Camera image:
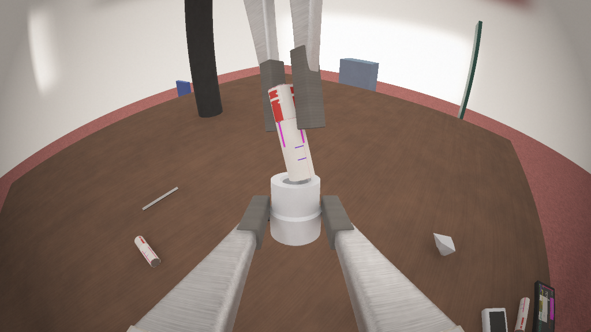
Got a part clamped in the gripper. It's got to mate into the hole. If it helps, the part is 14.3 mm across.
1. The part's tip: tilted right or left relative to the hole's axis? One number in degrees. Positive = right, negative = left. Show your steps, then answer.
Tip at x=302, y=177
50 mm back along its center line: x=280, y=87
If it were straight, that would be at x=302, y=83
The difference has a component of 22.1 px left
At about 1.94 px/mm, that's 22.1 / 1.94 = 11.4 mm
Its rear end leans asin(11.4 / 50) = 13° that way, so its tip points right
Final answer: 13

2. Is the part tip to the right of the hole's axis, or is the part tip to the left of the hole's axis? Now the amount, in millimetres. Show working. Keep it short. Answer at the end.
Tip at x=302, y=177, hole at x=295, y=179
Gap along the axis ≈ 2.2 mm
Pushed straight in, it lands at x=302, y=181
Its miss has a component of 6.7 px right
Scale that way ≈ 1.8 px/mm
Offset = 6.7 / 1.8 = 3.7 mm
Final answer: 3.7 mm right
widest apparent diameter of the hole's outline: 26 px
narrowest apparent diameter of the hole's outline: 9 px
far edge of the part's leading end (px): x=302, y=174
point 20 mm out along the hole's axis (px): x=295, y=144
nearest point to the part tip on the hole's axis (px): x=295, y=175
